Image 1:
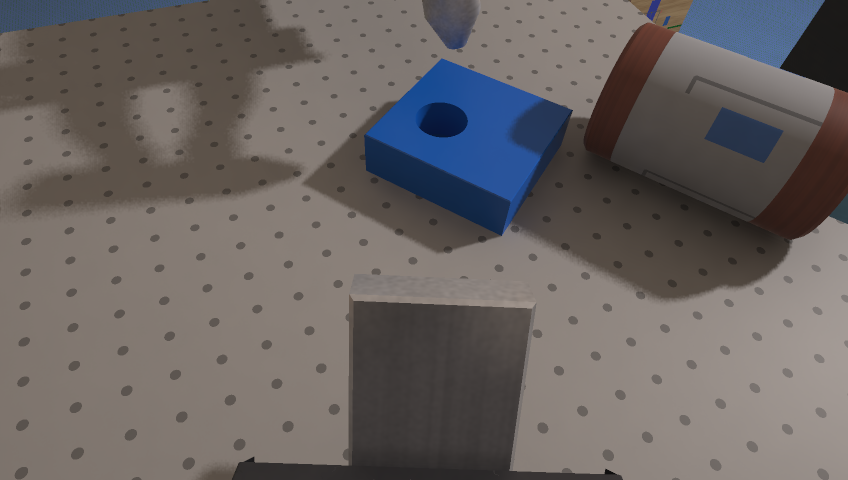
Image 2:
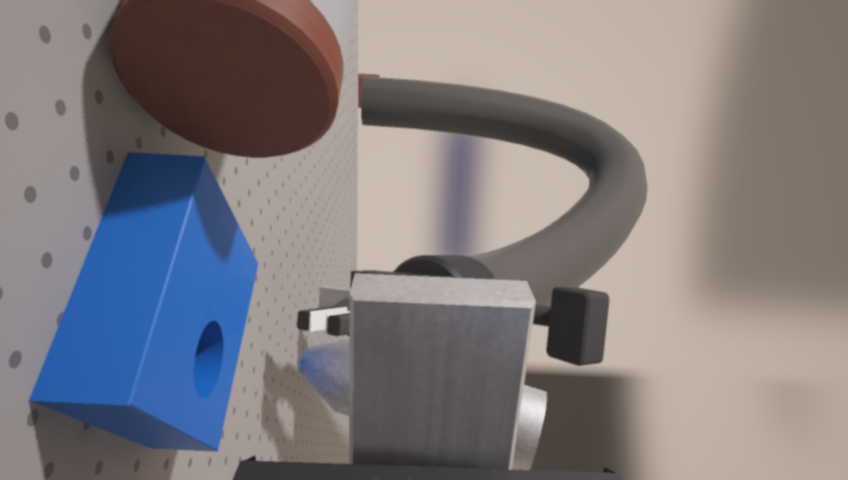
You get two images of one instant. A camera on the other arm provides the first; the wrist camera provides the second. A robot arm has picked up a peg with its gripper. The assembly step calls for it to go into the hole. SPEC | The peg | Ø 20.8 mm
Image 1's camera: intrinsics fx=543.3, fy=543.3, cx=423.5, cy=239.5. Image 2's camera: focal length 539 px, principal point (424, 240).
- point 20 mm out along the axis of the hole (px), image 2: (279, 362)
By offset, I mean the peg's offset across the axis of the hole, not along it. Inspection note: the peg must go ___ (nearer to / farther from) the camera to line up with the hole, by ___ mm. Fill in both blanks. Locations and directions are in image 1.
Nearer to, 9.1 mm
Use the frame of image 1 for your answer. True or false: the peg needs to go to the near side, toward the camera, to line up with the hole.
True
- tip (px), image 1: (456, 44)
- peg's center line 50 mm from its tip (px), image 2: (485, 416)
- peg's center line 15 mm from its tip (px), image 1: (451, 4)
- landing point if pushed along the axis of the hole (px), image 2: (197, 353)
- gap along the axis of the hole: 29.2 mm
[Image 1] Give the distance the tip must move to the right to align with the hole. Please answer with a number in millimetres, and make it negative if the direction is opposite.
-2.8
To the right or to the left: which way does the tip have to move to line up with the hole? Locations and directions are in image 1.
left
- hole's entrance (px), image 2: (209, 358)
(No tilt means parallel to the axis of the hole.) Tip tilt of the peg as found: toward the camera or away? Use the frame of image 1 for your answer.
As found, the tip is tilted 10.3° toward the camera.
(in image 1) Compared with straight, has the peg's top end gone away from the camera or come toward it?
Away
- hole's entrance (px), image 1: (441, 119)
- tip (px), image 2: (305, 358)
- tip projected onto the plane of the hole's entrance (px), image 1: (449, 105)
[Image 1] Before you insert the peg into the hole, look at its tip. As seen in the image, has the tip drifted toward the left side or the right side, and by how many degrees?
The right side, 12.5 degrees
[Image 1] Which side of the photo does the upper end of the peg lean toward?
The left.
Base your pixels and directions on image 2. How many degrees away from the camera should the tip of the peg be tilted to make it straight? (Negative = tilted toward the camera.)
-8.1°
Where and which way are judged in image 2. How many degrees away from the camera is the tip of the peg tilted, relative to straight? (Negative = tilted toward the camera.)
8.1°
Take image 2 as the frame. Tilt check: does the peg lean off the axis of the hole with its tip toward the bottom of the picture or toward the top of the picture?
up
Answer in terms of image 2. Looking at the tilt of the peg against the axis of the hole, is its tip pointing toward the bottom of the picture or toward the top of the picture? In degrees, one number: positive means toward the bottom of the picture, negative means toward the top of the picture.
-14.0
